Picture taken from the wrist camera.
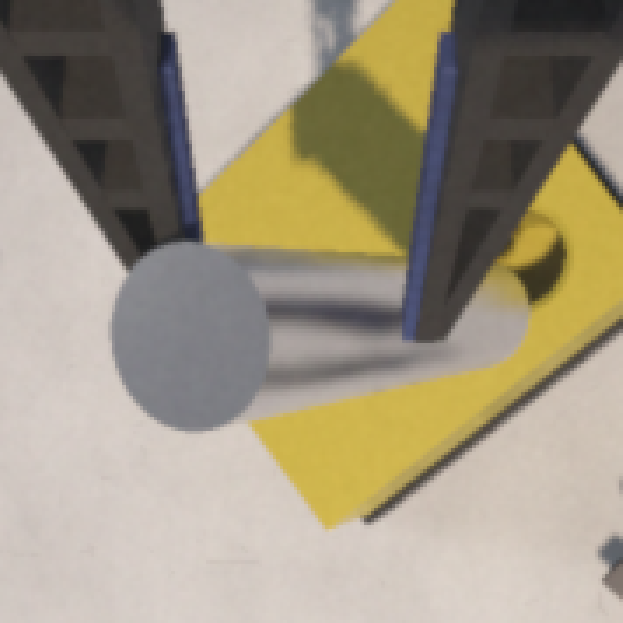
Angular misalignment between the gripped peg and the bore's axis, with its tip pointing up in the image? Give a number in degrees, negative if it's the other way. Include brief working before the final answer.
Tip at [477, 315]
50 mm back along its center line: [362, 324]
If it were straight, that would be at [399, 297]
The difference has a component of 26.6 px down in the image
At about 8.24 px/mm, that's 26.6 / 8.24 = 3.2 mm
Its back end leans asin(3.2 / 50) = 4° that way, so its tip points up in the image
=> 4
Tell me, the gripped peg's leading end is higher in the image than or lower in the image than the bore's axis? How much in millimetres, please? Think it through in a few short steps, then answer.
Tip at [477, 315], bore at [517, 257]
Gap along the axis ≈ 30.5 mm
Pushed straight in, it lands at [509, 322]
Its miss has a component of 64.7 px down in the image
Scale that way ≈ 5.51 px/mm
Offset = 64.7 / 5.51 = 11.7 mm
=> 11.7 mm lower
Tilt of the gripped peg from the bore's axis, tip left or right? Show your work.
Tip at [477, 315]
50 mm back along its center line: [362, 324]
If it were straight, that would be at [399, 297]
The difference has a component of 37.6 px left
At about 7.7 px/mm, that's 37.6 / 7.7 = 4.9 mm
Its back end leans asin(4.9 / 50) = 6° that way, so its tip points right
=> right
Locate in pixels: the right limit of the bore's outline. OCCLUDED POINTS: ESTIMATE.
[565, 255]
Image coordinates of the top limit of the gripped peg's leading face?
[478, 260]
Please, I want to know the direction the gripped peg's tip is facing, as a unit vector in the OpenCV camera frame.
[0.42, -0.25, 0.87]
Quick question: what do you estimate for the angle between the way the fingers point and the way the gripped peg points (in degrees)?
42
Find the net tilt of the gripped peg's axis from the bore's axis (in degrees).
7
